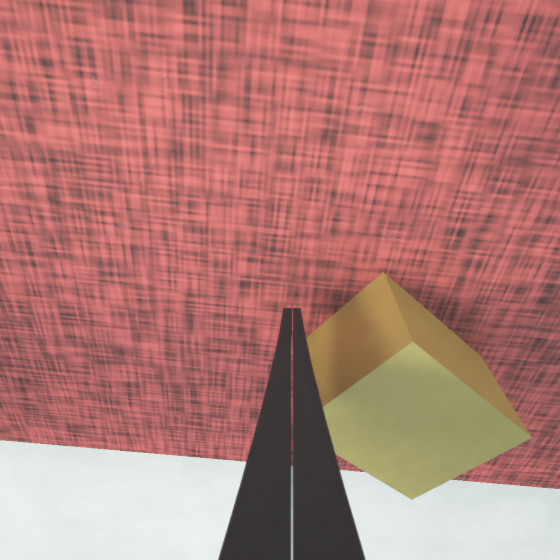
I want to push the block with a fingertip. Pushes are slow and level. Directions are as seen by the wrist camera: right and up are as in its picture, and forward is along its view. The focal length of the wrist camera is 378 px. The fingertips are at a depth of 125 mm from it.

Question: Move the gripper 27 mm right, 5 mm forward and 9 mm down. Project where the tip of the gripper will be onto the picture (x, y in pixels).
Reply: [371, 341]

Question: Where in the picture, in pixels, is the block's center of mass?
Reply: [397, 388]

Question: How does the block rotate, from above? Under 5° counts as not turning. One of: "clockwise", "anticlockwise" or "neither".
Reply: clockwise
